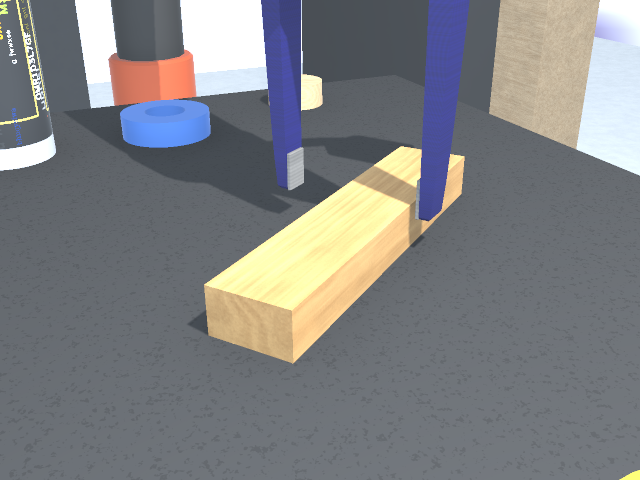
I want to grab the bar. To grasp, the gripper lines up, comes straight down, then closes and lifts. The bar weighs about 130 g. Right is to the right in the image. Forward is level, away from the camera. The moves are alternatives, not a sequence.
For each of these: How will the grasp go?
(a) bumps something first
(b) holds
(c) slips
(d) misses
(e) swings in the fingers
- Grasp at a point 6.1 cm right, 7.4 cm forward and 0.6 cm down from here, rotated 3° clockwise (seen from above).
d
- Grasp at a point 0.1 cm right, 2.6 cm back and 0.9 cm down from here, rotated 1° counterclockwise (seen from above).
b
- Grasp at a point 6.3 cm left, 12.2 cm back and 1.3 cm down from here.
d
